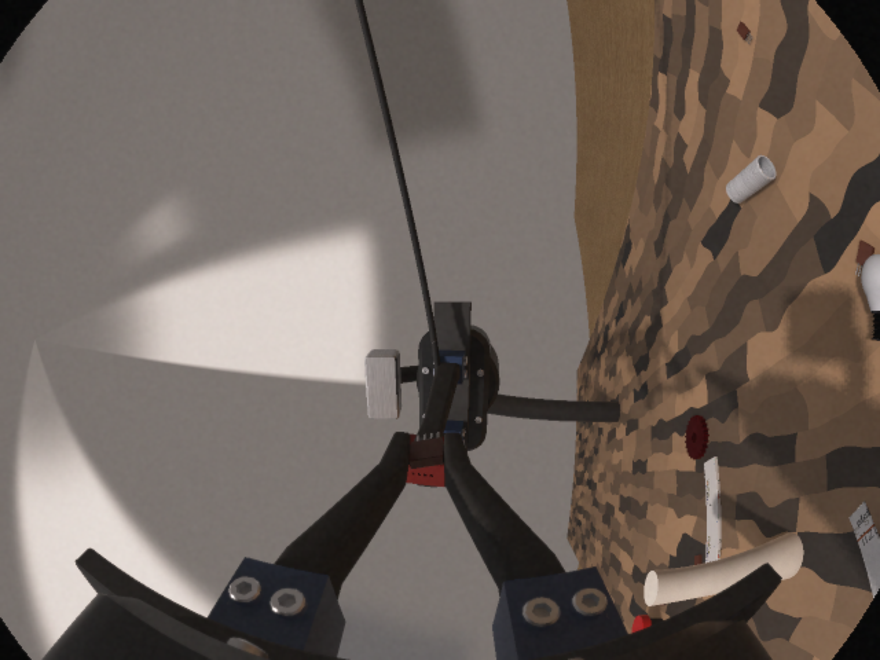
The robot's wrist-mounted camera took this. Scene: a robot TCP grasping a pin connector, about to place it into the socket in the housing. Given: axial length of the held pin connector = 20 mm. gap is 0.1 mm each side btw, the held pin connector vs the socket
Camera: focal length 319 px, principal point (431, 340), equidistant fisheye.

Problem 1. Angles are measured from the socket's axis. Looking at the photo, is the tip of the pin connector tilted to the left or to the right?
To the left.
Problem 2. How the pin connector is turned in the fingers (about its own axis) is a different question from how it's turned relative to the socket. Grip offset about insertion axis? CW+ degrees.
-11.5°
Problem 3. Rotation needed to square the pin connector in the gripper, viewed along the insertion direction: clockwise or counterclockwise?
Clockwise
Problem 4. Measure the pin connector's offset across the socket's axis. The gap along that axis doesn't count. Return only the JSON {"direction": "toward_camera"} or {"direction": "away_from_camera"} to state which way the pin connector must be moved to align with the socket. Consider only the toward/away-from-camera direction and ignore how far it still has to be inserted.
{"direction": "away_from_camera"}
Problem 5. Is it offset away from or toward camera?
Toward
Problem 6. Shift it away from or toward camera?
Away
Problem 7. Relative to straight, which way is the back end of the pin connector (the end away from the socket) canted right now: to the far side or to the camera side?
Camera side
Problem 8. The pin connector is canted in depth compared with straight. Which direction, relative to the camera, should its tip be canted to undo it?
Toward the camera
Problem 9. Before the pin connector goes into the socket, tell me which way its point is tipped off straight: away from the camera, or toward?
Away
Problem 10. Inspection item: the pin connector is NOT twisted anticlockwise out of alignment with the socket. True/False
False
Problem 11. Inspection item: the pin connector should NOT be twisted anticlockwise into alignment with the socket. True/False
True
